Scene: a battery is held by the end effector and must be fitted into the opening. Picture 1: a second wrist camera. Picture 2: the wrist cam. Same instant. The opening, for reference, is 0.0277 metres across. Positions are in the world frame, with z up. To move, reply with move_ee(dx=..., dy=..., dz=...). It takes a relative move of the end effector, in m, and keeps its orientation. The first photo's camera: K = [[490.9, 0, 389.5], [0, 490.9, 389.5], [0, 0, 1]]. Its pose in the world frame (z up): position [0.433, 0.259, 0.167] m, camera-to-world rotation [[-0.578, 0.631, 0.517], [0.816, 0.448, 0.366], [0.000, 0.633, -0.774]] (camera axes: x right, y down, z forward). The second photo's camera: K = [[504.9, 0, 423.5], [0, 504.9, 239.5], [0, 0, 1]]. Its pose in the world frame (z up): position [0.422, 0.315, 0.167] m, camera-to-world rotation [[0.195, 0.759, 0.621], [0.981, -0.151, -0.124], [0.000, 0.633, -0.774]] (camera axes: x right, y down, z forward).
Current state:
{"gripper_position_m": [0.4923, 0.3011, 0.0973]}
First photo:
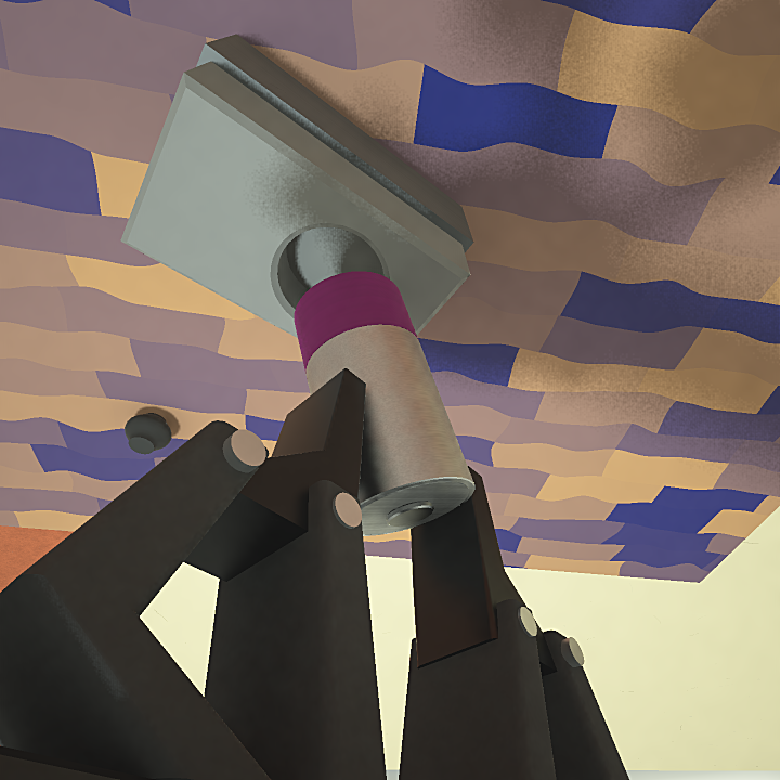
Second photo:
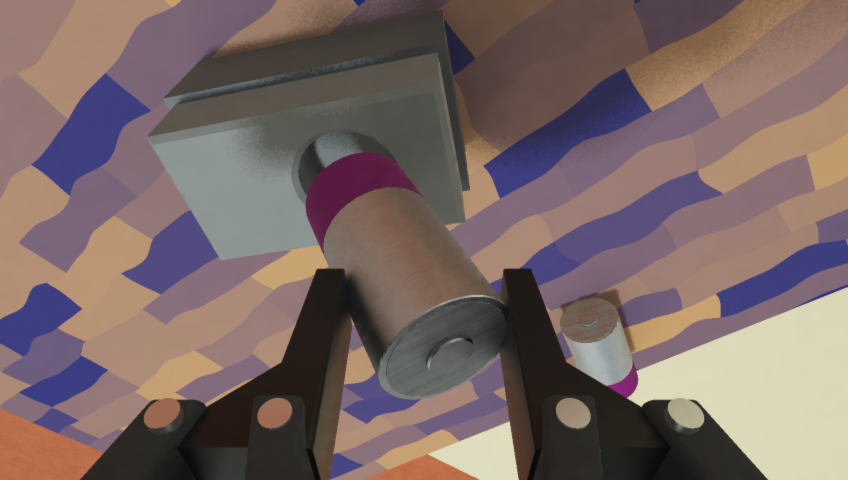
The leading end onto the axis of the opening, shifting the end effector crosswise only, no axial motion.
move_ee(dx=0.0027, dy=-0.0049, dz=0.0000)
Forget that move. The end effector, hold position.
move_ee(dx=0.0000, dy=0.0000, dz=0.0000)
